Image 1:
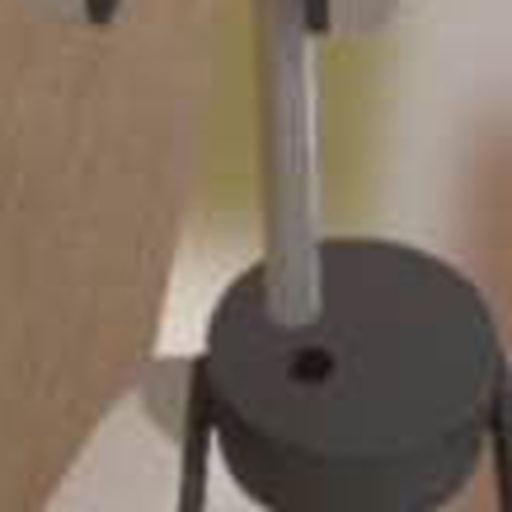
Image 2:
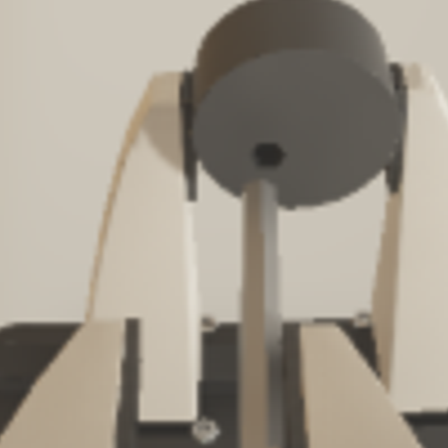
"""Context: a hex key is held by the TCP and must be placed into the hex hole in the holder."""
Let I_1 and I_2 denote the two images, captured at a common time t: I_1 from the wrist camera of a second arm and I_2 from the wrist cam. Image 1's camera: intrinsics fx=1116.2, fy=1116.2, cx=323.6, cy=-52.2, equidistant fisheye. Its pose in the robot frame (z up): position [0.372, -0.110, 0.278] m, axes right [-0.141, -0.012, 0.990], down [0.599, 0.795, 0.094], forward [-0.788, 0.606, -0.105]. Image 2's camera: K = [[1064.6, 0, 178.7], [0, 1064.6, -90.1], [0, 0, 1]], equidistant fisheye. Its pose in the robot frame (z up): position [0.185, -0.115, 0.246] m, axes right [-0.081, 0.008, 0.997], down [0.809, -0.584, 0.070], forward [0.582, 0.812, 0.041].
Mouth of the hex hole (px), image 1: (310, 365)
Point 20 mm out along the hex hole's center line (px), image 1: (308, 232)
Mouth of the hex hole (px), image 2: (267, 156)
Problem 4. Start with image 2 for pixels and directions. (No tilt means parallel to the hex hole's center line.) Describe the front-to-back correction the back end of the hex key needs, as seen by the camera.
Leaning away from the camera
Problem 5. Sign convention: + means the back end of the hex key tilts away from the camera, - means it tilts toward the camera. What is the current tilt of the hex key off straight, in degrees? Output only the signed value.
-8.1
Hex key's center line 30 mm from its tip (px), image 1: (283, 52)
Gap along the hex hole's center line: 8.3 mm
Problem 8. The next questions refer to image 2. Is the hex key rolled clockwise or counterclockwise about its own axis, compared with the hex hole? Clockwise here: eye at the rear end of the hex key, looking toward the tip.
Counterclockwise
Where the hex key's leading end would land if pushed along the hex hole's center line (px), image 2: (257, 156)
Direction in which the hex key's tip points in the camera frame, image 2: [0.05, -0.34, 0.94]
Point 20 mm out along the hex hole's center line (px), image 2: (272, 247)
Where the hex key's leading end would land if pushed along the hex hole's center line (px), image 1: (295, 364)
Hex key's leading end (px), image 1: (294, 313)
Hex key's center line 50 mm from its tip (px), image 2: (261, 440)
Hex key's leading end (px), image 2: (258, 192)
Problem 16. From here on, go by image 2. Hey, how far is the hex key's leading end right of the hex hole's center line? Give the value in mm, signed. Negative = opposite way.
-1.6
